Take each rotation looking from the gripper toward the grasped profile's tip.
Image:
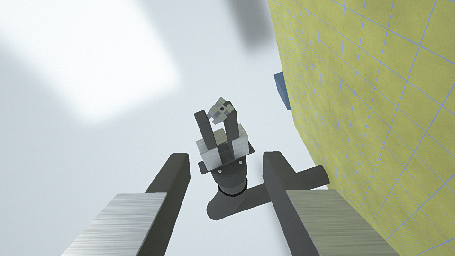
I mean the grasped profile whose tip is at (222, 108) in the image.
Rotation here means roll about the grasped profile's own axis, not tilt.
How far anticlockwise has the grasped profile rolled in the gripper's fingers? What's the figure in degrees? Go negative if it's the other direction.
-28

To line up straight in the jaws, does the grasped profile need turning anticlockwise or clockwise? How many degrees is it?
28° anticlockwise

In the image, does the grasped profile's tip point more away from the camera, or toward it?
Toward
